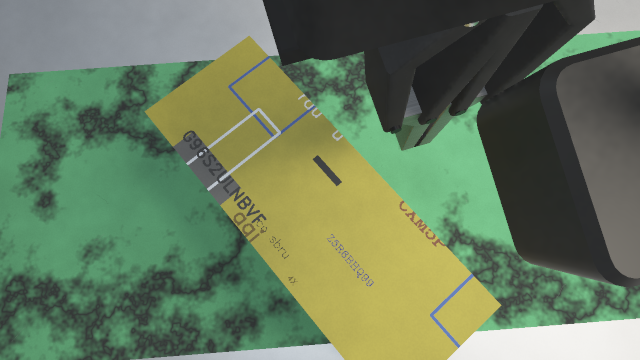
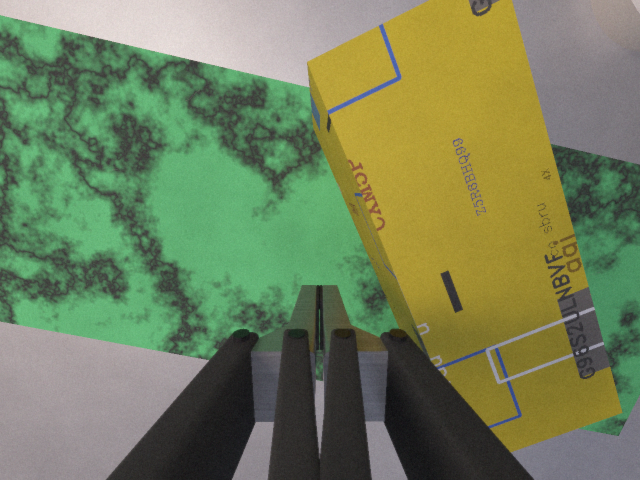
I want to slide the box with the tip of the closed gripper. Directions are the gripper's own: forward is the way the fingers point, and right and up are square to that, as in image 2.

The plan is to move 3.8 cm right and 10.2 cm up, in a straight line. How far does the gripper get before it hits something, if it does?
About 3.0 cm
